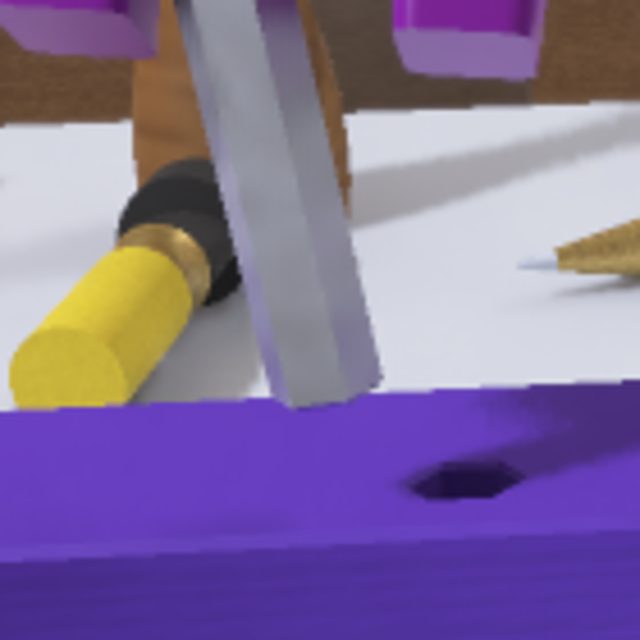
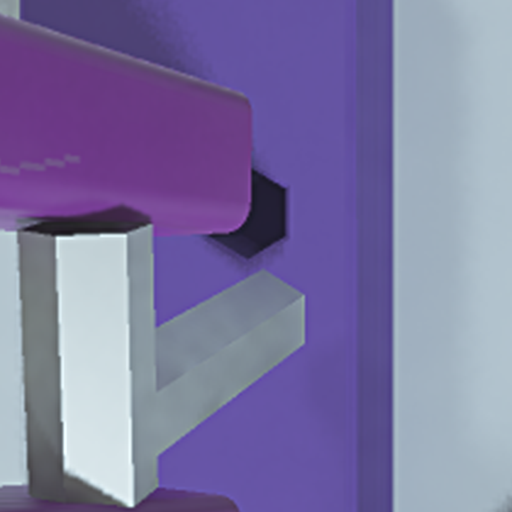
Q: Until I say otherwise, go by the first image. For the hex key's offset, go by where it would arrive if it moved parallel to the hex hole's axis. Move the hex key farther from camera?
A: Yes

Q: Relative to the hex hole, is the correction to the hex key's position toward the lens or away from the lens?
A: Away from the lens

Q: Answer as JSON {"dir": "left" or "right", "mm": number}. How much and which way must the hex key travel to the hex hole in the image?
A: {"dir": "right", "mm": 9.6}

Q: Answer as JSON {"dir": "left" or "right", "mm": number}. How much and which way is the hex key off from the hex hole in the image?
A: {"dir": "left", "mm": 9.6}

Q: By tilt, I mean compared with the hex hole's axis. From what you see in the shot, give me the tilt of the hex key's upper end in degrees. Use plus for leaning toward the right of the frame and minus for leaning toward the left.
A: -7.2°

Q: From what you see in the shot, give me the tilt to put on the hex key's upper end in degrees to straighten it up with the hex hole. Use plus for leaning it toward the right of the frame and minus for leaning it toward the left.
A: 7.2°

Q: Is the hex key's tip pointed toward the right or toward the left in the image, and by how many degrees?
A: Toward the right, 7.2°
